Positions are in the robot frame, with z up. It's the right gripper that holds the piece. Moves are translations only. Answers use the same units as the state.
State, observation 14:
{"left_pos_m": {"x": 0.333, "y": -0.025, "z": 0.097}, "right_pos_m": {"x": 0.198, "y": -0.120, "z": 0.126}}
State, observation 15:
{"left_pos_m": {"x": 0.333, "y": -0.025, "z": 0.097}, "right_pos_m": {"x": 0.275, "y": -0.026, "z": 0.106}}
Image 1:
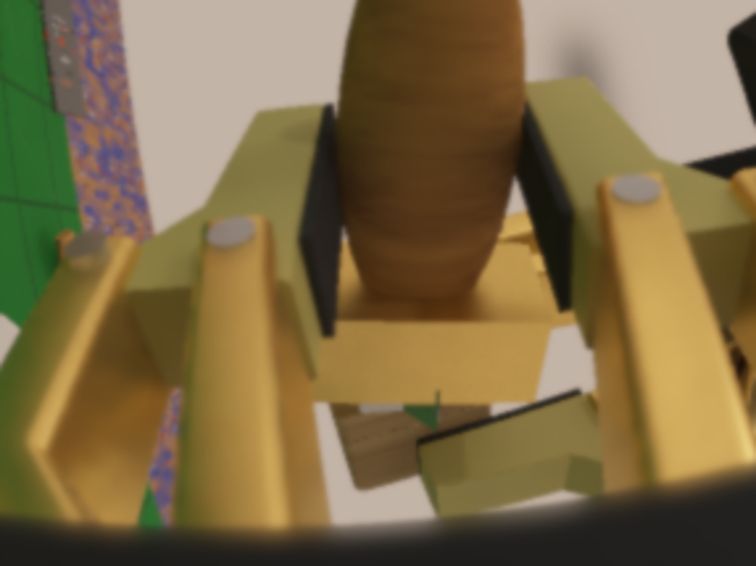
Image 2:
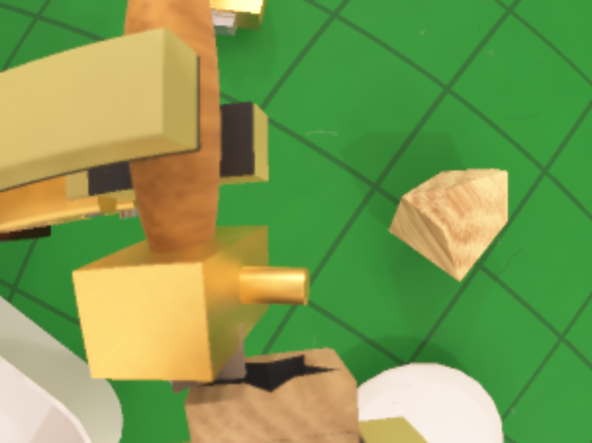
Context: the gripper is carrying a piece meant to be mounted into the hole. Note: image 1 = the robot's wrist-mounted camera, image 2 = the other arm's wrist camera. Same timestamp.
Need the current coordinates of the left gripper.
{"x": 0.333, "y": -0.025, "z": 0.097}
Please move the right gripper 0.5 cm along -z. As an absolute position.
{"x": 0.275, "y": -0.026, "z": 0.101}
